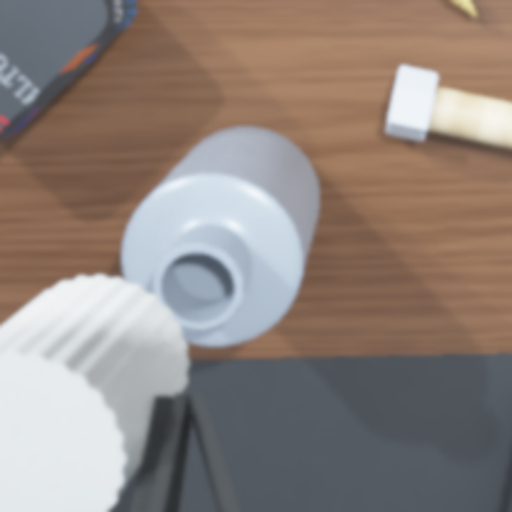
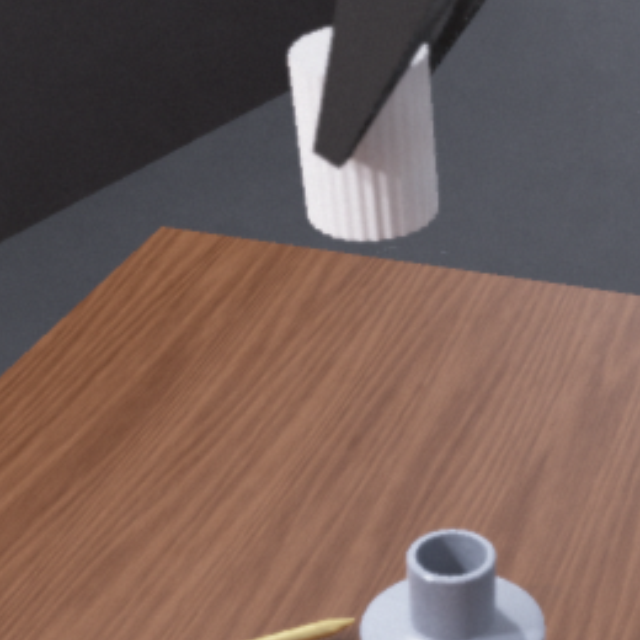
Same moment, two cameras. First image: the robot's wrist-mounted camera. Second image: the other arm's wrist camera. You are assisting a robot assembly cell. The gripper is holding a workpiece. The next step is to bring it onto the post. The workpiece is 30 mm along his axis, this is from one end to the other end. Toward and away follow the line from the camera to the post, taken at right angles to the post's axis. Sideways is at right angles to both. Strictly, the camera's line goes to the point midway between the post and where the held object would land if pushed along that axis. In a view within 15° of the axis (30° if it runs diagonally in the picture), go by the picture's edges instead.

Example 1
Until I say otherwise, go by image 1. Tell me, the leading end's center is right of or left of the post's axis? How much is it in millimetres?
7 mm left
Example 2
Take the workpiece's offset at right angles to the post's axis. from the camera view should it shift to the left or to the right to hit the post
to the right
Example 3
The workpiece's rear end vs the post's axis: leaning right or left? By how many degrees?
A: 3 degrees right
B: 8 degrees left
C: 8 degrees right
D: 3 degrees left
D
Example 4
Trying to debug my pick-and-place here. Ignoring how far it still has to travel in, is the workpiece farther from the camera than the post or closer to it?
Closer
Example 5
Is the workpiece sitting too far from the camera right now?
No
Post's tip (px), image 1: [197, 287]
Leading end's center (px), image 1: [102, 359]
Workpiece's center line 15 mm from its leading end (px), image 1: [63, 402]
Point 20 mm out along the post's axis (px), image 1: [179, 320]
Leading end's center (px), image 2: [373, 209]
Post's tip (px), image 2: [451, 554]
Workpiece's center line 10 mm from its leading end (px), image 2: [368, 158]
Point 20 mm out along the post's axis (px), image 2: [449, 472]
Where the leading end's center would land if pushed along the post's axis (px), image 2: [390, 542]
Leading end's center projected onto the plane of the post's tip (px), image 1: [195, 223]
